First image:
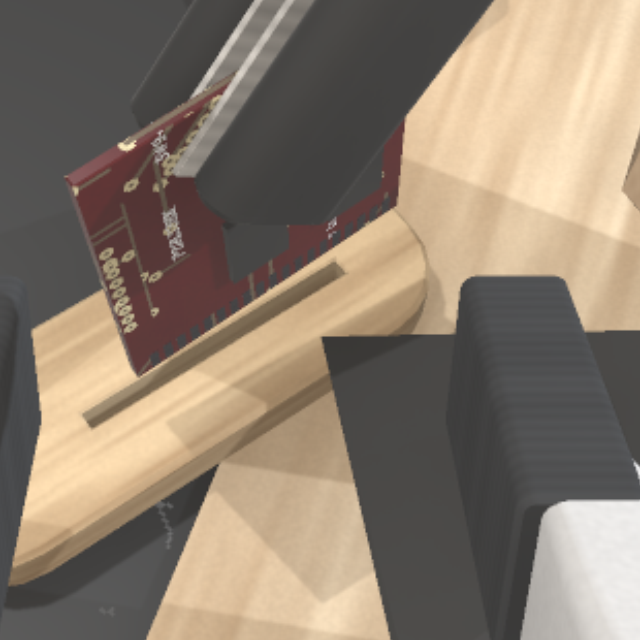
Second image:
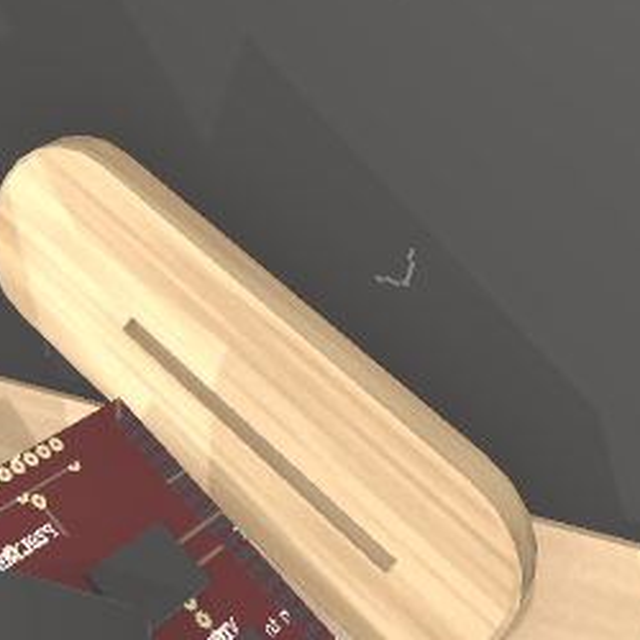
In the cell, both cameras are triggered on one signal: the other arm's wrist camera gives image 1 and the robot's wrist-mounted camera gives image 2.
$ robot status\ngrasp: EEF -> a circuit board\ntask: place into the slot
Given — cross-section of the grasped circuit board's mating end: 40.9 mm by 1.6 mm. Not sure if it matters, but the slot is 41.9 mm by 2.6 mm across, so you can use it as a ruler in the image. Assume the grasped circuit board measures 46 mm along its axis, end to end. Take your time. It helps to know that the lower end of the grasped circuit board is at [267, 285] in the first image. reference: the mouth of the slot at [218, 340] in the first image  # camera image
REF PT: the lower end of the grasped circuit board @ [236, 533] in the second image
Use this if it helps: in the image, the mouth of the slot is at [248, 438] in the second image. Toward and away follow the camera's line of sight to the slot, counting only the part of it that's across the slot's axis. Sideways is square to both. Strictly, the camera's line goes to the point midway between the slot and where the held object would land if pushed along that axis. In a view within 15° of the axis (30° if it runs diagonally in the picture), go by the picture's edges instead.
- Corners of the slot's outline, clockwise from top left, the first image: [80, 413], [335, 259], [346, 271], [91, 427]
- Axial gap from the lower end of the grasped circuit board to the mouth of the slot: 0.0117 m
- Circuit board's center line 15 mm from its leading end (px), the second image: [162, 591]

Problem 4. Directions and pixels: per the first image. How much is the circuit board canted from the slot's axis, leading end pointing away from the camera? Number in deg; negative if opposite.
5
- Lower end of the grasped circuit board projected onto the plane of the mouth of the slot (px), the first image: [265, 330]

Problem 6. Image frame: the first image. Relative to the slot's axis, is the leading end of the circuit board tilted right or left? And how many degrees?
Right, 4 degrees

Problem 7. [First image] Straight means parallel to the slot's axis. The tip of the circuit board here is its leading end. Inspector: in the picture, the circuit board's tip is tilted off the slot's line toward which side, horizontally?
Right
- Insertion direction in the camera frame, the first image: [-0.01, 0.51, 0.86]
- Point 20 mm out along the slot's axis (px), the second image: [171, 514]

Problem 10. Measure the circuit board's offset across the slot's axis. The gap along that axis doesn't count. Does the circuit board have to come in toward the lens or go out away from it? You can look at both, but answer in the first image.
in

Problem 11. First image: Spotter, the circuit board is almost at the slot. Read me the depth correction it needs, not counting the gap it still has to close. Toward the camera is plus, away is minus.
+1.6 mm
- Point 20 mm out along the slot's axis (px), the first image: [216, 260]
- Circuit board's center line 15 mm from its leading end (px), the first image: [262, 228]
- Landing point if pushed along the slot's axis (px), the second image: [278, 487]

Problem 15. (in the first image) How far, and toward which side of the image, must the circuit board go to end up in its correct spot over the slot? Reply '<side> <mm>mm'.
left 6.4mm

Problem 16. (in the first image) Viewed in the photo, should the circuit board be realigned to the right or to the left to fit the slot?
Left
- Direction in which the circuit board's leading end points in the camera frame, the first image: [0.06, 0.44, 0.90]
